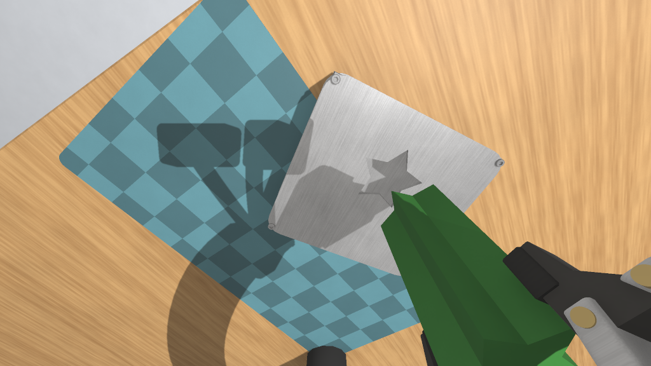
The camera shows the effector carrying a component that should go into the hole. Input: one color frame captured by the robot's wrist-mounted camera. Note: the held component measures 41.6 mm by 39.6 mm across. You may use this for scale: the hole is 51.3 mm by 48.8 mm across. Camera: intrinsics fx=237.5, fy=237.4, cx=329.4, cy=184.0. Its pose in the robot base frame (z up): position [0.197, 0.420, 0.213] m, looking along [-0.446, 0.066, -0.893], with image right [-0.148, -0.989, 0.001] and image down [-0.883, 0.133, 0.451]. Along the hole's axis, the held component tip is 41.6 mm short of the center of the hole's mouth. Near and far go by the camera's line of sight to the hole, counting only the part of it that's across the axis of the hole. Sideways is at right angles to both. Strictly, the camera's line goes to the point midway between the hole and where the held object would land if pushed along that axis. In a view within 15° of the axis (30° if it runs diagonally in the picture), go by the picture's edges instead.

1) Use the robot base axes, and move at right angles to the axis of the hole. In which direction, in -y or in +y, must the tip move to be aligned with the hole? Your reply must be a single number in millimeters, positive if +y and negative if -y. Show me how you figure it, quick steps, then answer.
Move right ≈ -3.4 mm, along [0.39, -0.92, 0.00]
Move away from the camera ≈ -5.8 mm, along [-0.92, -0.39, 0.00]
y: -3.4 × -0.92 + -5.8 × -0.39 = 5.4 mm
Final answer: 5.4
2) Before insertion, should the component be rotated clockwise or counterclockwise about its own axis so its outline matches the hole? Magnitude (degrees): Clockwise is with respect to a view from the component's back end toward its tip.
counterclockwise, 2°
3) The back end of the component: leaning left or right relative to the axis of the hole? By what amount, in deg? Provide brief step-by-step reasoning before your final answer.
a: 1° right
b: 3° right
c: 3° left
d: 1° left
Tip at (412, 212)
50 mm back along its center line: (452, 271)
If it were straight, that would be at (447, 273)
The difference has a component of 6.2 px right
At about 2.33 px/mm, that's 6.2 / 2.33 = 2.7 mm
Its back end leans asin(2.7 / 50) = 3° that way, so its tip points left
Final answer: b
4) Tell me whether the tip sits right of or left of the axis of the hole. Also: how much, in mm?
right, 3.4 mm
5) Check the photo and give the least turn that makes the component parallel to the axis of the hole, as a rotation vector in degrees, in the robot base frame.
[-3, -1, 0]
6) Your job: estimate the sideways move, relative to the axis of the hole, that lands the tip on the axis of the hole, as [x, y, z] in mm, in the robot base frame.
[4.1, 5.3, 0.0]
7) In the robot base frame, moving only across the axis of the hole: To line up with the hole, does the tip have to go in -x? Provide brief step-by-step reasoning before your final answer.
Move right ≈ -3.4 mm, along [0.39, -0.92, 0.00]
Move away from the camera ≈ -5.8 mm, along [-0.92, -0.39, 0.00]
x: -3.4 × 0.39 + -5.8 × -0.92 = 4.0 mm
Final answer: no
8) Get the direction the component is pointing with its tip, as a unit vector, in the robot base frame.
[-0.03, 0.05, -1.00]
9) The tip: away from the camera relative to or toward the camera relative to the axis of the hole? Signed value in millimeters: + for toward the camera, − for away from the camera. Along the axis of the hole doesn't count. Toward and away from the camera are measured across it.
-5.8
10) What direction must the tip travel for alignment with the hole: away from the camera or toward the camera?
toward
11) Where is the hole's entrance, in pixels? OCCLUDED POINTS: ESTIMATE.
(389, 179)
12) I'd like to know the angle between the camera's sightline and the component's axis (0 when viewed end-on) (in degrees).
38°
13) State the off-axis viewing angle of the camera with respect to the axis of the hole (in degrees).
29°
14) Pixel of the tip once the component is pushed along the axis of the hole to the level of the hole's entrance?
(396, 183)
